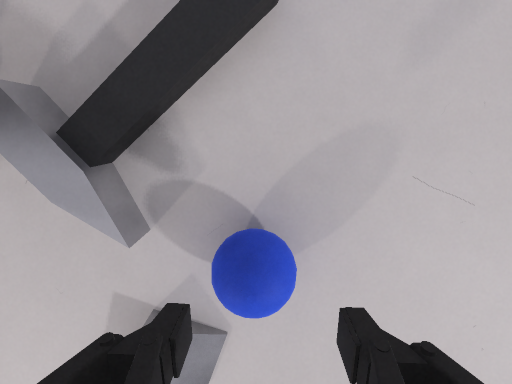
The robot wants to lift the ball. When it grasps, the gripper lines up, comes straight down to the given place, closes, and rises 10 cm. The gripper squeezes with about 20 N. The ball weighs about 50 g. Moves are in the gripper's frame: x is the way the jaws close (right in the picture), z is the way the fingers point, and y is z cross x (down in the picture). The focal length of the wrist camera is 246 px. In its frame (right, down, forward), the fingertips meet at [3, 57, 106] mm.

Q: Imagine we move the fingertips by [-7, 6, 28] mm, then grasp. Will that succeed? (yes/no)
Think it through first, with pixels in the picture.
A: Open fingertips: [194, 290] and [308, 292]
Their height above the table: 50 mm
Way in: clear.
The fingers overlap it by 4 mm from their tips.
They meet a corner or a slope.
That's too steep for friction to hold.
Answer: no
